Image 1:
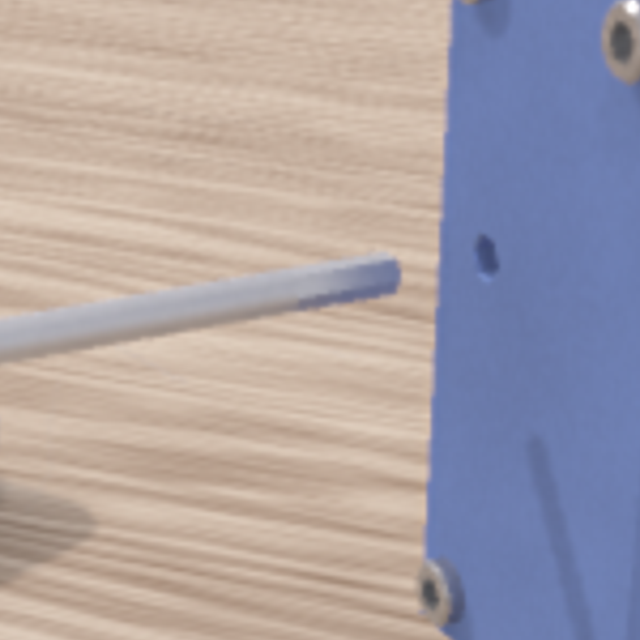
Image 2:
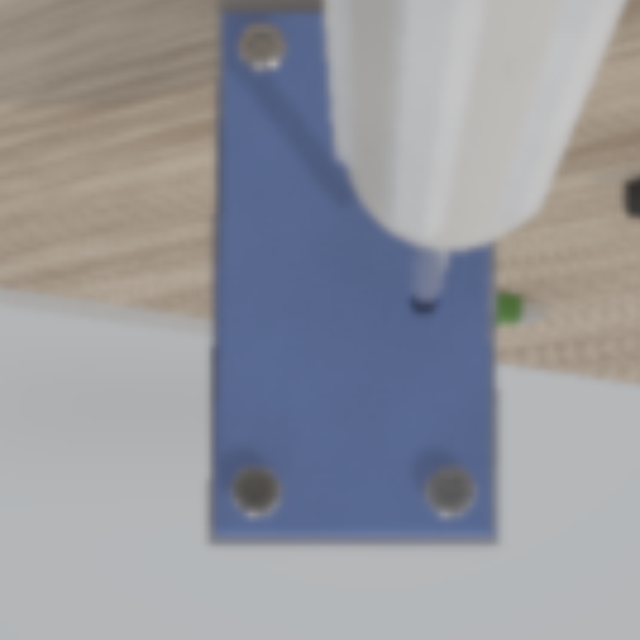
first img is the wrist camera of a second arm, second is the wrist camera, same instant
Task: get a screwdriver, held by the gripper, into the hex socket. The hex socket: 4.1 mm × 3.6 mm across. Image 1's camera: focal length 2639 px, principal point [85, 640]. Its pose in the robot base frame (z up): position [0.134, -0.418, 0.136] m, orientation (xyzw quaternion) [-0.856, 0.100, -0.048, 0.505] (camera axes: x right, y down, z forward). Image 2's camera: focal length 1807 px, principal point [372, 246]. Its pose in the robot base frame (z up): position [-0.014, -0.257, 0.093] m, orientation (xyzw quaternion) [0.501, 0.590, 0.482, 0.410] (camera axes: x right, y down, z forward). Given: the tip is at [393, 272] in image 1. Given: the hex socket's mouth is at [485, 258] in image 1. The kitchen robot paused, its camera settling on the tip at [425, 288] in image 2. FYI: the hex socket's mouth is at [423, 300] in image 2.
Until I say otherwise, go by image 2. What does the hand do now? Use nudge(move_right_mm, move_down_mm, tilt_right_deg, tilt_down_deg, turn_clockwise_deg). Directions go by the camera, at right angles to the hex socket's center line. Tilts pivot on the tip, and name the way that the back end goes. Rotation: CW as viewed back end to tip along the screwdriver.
nudge(-0.1, -0.1, 0, 0, 0)
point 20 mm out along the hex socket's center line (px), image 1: [279, 293]
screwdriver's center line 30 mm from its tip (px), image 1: [70, 329]
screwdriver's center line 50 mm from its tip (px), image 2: [441, 197]
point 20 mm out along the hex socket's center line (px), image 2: [427, 272]
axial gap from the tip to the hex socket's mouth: 0.009 m
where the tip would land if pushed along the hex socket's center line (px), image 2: [423, 300]
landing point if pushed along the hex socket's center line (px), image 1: [485, 256]
